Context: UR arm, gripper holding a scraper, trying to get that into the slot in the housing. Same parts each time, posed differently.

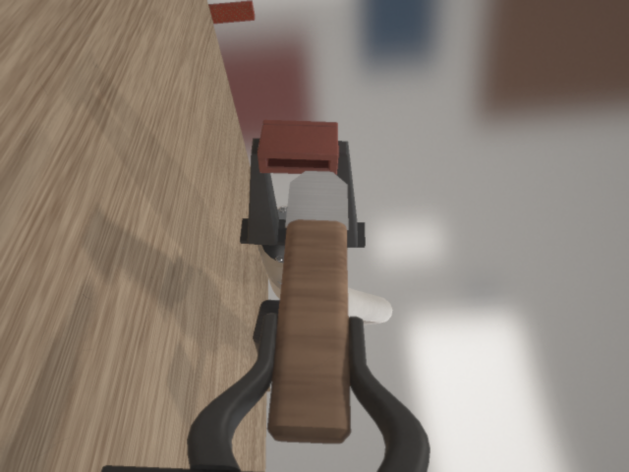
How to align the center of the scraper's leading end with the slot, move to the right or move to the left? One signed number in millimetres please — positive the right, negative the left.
-9.9
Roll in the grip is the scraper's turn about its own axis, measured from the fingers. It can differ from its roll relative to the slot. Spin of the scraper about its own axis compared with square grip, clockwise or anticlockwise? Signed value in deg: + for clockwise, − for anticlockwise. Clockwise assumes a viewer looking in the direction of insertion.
0
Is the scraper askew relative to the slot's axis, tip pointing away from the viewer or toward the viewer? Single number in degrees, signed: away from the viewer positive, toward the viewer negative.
-1
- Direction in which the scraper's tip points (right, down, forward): [0.03, -0.79, 0.61]

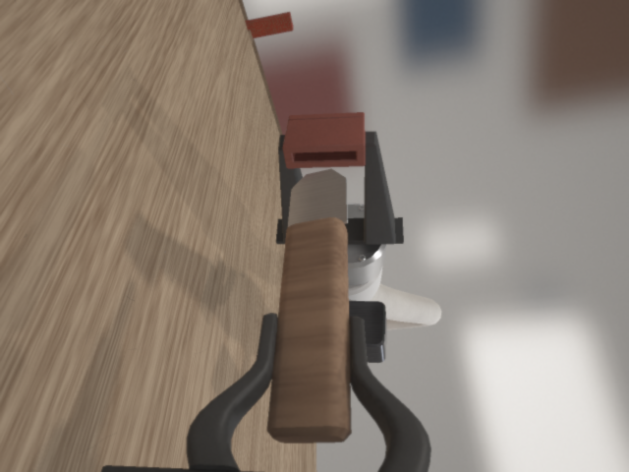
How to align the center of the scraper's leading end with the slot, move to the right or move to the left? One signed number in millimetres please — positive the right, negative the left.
1.8
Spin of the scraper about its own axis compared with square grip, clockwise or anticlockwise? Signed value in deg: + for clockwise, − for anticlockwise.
-19
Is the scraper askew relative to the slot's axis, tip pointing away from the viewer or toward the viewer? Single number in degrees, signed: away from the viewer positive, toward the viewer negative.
-1
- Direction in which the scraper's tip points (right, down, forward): [0.03, -0.79, 0.61]

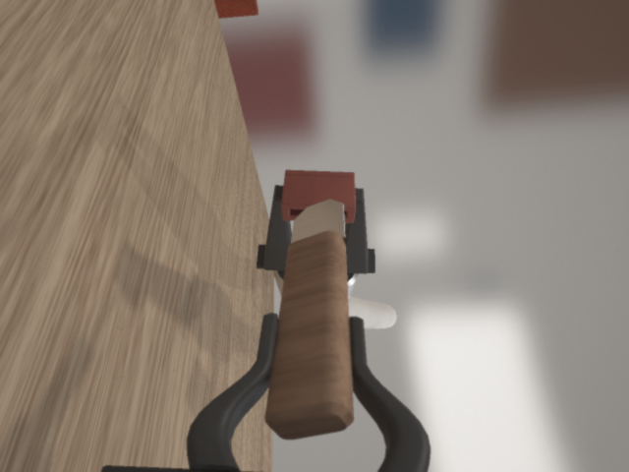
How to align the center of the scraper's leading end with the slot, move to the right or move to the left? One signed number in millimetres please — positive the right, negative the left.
-0.1
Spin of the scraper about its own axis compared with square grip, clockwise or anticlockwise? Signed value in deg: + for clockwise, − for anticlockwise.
-26
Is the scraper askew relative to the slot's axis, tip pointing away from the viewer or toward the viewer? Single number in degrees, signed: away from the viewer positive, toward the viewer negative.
15
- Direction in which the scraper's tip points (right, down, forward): [0.03, -0.61, 0.79]

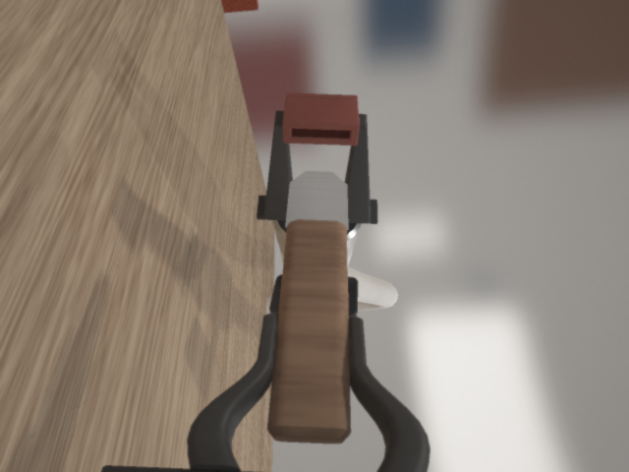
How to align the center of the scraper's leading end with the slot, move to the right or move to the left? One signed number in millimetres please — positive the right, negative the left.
0.0
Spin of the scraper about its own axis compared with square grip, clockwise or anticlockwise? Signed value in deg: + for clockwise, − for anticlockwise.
0
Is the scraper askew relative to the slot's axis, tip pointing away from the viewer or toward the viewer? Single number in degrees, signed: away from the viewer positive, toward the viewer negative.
0
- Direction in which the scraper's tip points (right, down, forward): [0.03, -0.79, 0.61]

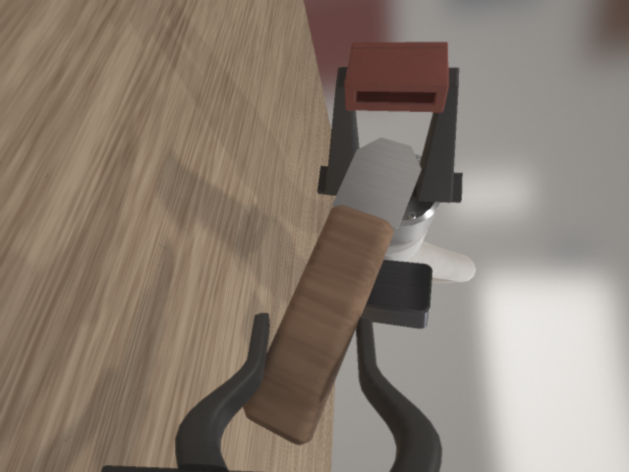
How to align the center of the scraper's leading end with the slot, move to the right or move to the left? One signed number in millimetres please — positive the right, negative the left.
-1.9
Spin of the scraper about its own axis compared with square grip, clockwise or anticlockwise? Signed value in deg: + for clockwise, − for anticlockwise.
-10
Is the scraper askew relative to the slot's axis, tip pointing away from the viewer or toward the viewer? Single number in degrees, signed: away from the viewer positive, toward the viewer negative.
-13
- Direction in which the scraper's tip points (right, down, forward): [0.40, -0.89, 0.22]

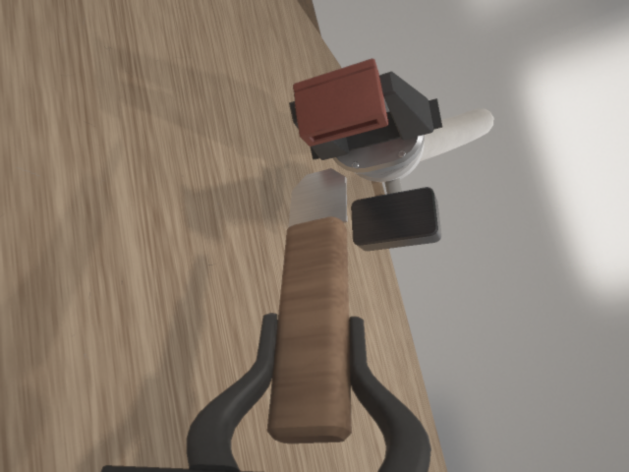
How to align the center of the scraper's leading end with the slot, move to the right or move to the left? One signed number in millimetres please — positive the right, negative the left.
13.5
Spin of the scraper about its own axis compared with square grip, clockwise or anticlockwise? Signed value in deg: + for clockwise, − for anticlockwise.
-23
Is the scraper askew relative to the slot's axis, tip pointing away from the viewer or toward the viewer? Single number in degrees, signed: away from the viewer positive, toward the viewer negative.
28
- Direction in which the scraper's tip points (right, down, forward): [0.03, -0.79, 0.61]
